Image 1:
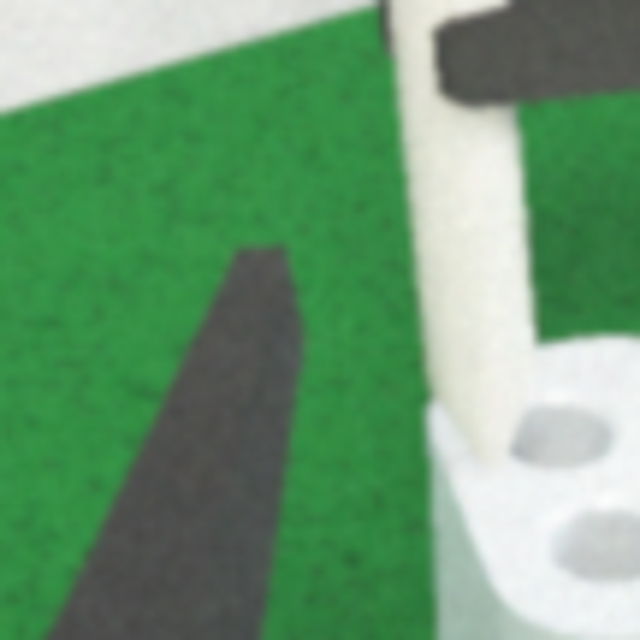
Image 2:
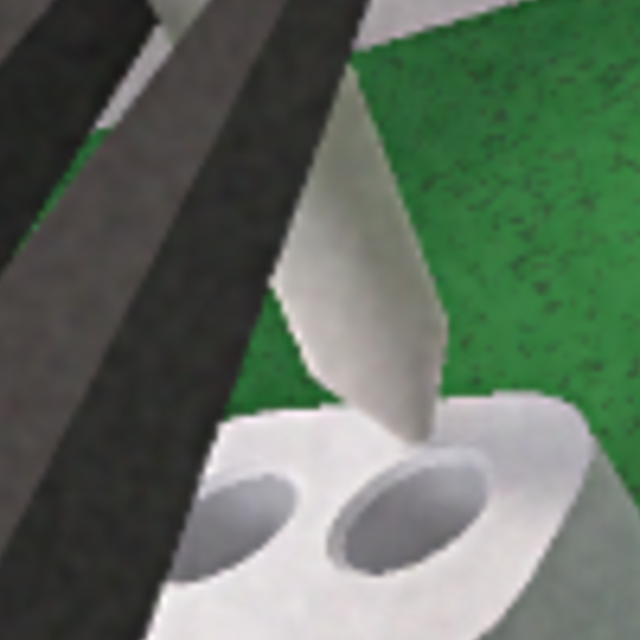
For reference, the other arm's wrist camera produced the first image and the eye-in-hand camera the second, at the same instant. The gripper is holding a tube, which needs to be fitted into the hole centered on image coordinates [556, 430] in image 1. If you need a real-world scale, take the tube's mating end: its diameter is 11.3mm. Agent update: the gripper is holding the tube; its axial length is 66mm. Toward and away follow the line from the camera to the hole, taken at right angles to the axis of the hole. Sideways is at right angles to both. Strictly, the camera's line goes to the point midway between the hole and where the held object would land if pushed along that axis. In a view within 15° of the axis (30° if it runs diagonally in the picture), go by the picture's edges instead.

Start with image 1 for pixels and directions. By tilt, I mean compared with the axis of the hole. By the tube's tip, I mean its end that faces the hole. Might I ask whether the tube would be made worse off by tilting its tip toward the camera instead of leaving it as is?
Yes

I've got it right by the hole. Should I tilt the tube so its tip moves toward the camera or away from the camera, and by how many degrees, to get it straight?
Tip away from the camera, 10°

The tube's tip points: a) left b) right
b

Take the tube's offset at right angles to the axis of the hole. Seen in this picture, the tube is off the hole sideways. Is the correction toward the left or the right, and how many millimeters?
Toward the right, 7 mm

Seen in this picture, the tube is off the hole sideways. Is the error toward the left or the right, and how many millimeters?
Toward the left, 7 mm

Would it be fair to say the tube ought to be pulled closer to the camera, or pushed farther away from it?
pushed

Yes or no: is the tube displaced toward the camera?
Yes

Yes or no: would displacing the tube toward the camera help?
No
